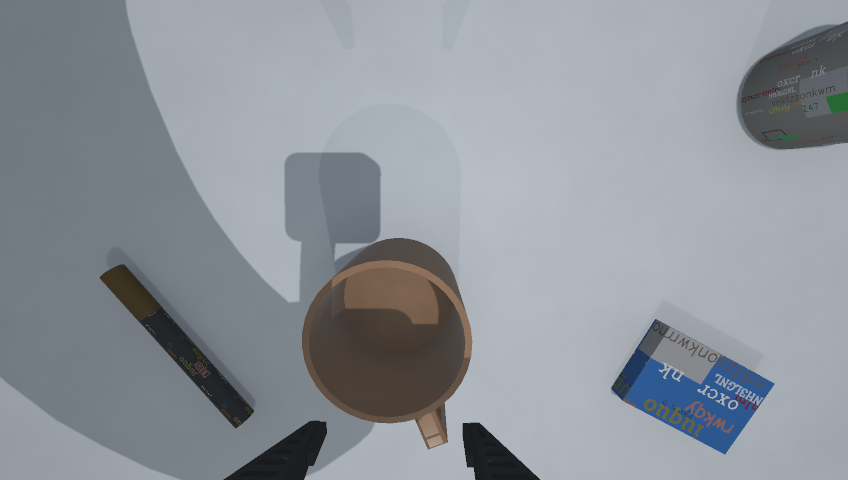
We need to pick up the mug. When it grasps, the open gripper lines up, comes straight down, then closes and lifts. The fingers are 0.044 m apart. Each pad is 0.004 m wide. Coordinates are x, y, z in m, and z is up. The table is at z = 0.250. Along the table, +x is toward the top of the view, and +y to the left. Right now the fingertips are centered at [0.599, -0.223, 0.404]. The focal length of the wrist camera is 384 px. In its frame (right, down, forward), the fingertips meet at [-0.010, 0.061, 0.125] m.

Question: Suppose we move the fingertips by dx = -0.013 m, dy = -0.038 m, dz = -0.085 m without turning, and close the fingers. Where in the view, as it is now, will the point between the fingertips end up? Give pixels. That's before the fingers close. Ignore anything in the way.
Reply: [476, 355]

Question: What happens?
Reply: It's held firmly, and lifts cleanly.

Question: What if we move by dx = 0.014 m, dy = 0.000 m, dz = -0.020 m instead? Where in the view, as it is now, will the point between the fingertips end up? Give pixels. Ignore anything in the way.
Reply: [398, 361]

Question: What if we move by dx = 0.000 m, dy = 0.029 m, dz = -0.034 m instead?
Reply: [331, 377]

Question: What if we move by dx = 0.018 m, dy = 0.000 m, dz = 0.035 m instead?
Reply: [381, 447]

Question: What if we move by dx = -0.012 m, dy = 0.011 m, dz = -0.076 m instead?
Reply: [386, 360]

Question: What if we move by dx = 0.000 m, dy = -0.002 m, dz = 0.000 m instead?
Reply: [399, 428]

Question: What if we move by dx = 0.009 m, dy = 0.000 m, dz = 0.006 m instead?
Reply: [392, 410]

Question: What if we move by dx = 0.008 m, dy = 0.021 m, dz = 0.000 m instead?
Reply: [327, 404]

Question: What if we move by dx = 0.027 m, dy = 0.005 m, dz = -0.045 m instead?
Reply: [392, 305]
